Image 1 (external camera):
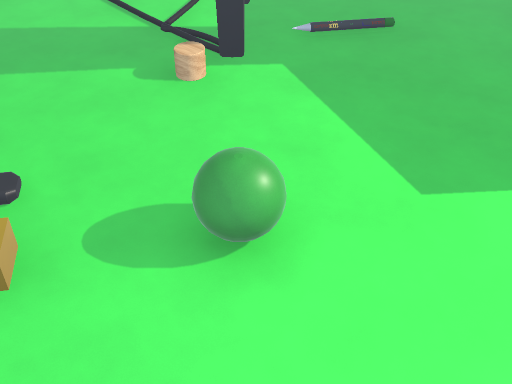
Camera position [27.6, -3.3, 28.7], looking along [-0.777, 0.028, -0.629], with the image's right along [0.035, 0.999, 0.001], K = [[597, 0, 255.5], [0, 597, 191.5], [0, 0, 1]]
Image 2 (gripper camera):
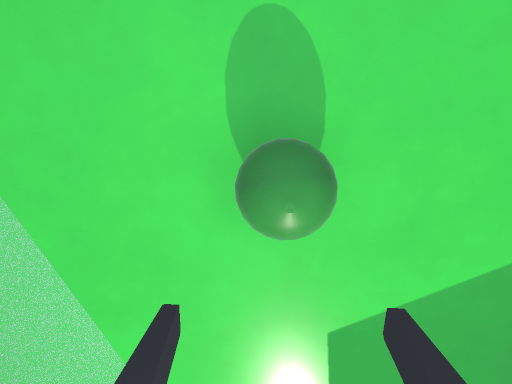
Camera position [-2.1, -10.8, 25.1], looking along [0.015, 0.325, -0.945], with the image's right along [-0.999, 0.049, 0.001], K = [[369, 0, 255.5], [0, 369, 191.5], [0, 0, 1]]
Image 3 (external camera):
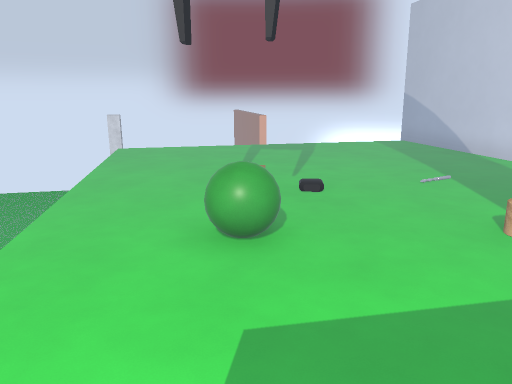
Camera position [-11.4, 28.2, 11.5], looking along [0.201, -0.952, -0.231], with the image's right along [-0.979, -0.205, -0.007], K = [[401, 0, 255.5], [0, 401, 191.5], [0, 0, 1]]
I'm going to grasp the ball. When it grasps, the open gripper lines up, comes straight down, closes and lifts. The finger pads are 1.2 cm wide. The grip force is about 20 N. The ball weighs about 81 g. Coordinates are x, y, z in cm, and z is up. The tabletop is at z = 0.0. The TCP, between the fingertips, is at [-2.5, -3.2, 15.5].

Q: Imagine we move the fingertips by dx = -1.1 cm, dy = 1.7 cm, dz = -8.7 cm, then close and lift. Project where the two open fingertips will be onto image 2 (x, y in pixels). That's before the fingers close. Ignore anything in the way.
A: [233, 239] and [350, 241]

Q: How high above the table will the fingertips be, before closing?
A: 6.9 cm

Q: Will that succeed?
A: No.

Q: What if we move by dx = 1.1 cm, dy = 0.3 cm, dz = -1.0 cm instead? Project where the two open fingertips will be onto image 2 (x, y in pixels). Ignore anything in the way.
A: [155, 306] and [342, 309]

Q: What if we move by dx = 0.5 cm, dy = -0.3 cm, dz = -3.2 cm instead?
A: [182, 259] and [345, 262]

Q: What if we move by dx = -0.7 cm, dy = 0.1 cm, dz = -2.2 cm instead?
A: [211, 279] and [385, 282]

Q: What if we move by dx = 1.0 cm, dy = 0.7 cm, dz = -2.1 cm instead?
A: [166, 297] and [337, 300]

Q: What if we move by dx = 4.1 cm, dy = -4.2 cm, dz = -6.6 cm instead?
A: [106, 145] and [250, 148]

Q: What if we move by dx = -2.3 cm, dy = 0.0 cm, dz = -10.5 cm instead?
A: [254, 198] and [364, 200]

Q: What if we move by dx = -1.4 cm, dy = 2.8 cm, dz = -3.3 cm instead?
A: [236, 319] and [388, 322]

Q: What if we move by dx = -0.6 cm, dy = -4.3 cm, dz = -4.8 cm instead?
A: [205, 147] and [366, 151]
